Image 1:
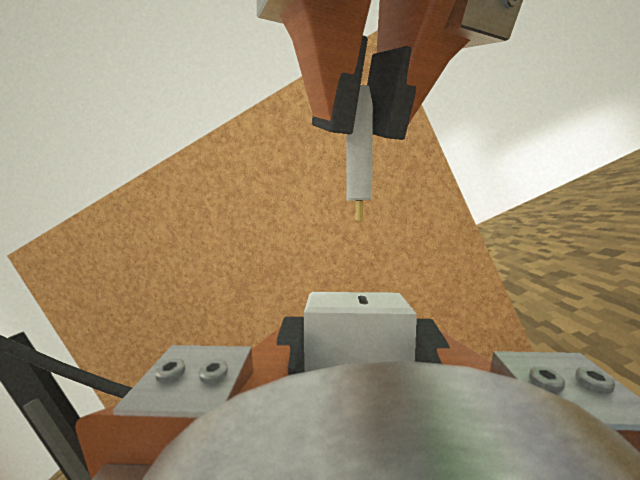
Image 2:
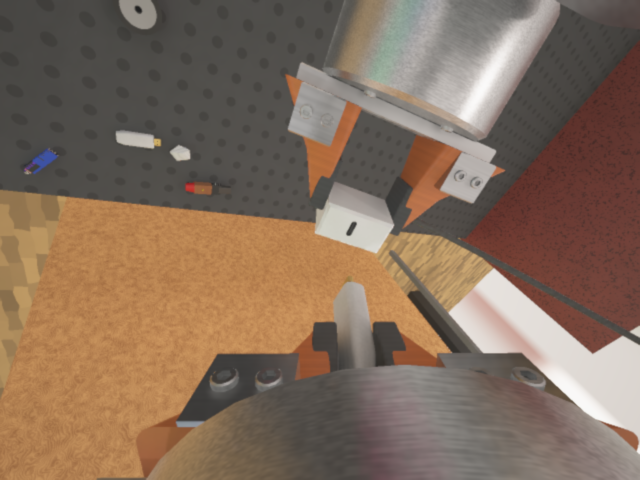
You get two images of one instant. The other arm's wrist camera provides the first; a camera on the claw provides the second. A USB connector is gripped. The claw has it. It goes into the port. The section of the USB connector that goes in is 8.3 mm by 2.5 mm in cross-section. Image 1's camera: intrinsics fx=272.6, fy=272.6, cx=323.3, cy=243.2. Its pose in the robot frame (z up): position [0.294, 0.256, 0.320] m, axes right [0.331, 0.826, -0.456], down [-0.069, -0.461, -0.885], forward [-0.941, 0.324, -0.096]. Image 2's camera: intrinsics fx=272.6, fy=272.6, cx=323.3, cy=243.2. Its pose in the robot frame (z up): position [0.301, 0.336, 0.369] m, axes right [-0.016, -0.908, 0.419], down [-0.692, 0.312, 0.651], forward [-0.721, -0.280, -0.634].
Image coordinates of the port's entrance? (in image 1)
(362, 299)
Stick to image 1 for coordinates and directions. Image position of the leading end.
(358, 220)
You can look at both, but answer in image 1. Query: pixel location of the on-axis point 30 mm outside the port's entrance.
(364, 205)
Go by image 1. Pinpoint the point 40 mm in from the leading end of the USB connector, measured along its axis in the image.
(358, 98)
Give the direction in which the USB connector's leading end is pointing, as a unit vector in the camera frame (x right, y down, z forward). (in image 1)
[0.02, 0.99, 0.14]
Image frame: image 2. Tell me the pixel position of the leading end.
(346, 282)
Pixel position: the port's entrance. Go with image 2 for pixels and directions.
(351, 228)
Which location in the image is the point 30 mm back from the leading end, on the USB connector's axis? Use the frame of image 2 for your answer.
(354, 347)
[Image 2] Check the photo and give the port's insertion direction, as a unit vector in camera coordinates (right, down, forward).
[0.01, -0.58, 0.81]
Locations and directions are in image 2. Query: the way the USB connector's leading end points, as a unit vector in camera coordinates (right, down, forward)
[-0.01, -0.58, 0.82]
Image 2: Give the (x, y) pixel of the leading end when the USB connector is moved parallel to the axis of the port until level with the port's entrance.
(343, 246)
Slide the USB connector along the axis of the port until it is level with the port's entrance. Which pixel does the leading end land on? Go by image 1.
(357, 290)
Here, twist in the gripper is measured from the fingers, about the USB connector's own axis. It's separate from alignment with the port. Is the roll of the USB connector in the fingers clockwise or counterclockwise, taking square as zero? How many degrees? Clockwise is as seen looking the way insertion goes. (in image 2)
clockwise, 25°
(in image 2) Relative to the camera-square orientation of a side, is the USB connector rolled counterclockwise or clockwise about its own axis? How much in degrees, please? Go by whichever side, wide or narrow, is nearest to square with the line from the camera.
clockwise, 31°
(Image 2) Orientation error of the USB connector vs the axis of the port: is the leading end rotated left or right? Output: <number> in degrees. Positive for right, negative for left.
-1
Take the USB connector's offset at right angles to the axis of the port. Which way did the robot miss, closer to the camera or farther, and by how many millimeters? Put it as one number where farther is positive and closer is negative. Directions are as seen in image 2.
+9.7 mm
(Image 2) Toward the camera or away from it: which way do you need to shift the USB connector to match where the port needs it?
Toward
